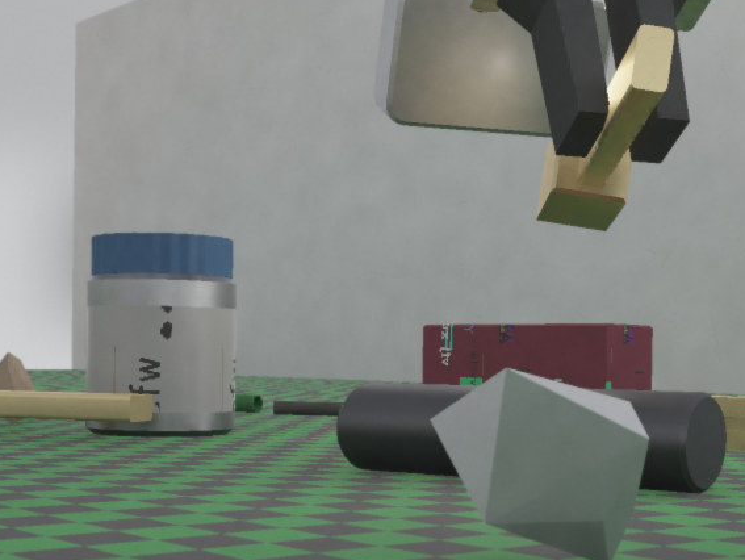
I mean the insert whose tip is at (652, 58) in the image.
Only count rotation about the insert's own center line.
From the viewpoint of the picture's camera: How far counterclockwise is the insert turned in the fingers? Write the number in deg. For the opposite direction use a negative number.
-9
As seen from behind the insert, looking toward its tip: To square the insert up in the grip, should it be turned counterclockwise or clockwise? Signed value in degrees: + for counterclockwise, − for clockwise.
-9
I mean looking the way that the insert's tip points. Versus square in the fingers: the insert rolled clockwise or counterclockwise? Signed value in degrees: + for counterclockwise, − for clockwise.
9
